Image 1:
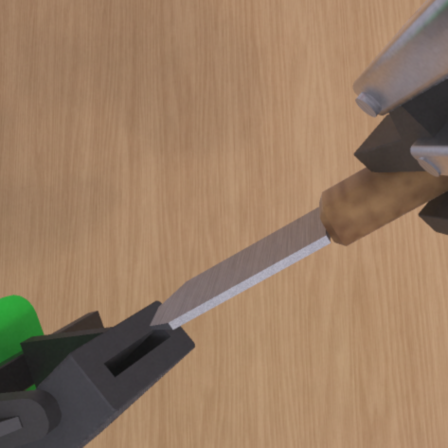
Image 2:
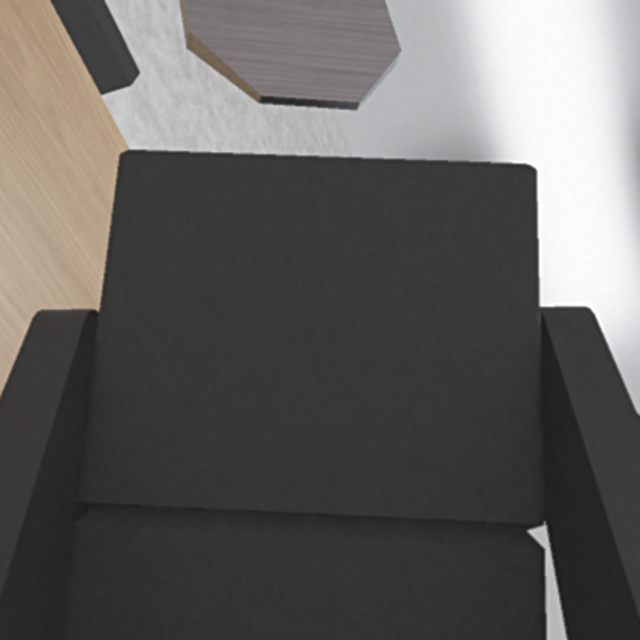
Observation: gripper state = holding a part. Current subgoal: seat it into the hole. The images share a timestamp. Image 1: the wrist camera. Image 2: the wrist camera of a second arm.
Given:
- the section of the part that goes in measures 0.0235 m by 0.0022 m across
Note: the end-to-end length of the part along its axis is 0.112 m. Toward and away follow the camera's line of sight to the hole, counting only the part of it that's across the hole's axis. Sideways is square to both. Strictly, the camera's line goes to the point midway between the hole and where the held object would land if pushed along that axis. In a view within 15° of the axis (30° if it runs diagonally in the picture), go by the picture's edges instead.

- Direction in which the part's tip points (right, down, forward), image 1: [-0.86, 0.49, 0.17]
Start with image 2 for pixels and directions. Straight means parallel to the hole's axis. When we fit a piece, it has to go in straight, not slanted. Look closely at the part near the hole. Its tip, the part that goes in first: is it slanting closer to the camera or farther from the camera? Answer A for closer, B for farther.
A
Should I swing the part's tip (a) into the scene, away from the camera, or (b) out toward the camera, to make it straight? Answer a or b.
a
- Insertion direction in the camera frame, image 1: [-0.67, 0.64, 0.38]
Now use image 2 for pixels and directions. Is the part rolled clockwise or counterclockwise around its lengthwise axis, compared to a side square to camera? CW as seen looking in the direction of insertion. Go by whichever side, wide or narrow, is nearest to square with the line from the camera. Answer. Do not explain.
Counterclockwise
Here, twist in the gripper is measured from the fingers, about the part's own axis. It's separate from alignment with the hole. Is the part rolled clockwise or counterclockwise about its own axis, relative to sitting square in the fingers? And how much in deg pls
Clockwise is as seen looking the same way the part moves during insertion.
Counterclockwise, 1°
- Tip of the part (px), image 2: [310, 103]
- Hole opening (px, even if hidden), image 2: [328, 198]
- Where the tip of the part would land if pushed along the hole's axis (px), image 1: [136, 336]
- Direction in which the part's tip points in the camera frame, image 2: [0.18, 0.87, -0.46]
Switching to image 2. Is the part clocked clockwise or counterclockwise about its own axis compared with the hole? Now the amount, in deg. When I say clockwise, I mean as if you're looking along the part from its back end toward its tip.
Counterclockwise, 17°
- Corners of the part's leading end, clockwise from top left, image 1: [159, 306], [161, 309], [151, 329], [149, 326]
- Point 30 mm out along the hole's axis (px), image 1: [207, 284]
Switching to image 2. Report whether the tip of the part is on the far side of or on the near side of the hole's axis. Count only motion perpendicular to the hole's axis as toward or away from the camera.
Near side
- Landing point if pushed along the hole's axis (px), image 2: [305, 182]
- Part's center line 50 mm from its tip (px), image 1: [315, 228]
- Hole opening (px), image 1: [139, 349]
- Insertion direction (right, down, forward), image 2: [-0.05, 0.96, -0.26]
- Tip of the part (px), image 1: [155, 317]
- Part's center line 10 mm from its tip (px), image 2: [294, 36]
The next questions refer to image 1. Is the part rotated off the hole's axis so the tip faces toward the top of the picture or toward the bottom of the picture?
Up
